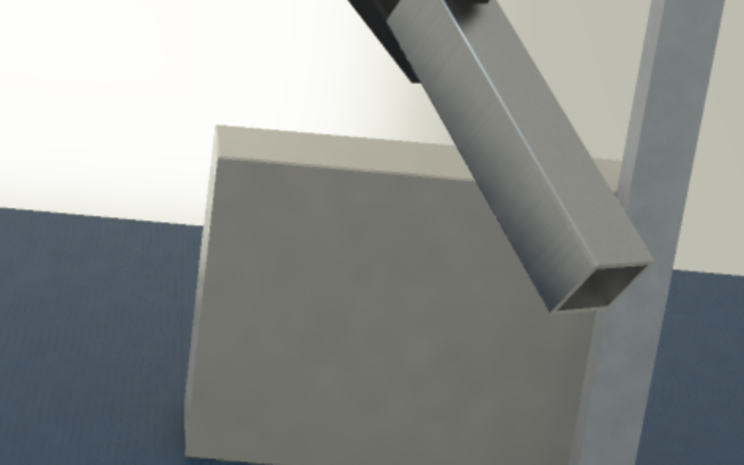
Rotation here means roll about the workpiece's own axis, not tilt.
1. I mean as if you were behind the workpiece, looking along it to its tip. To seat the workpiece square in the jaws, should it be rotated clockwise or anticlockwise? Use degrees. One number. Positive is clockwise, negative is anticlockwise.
9
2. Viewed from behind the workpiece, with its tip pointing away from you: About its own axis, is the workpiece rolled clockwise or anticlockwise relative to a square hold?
anticlockwise
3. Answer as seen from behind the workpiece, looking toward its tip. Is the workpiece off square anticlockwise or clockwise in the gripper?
anticlockwise
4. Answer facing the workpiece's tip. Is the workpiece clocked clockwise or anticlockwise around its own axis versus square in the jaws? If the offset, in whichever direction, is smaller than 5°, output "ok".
clockwise
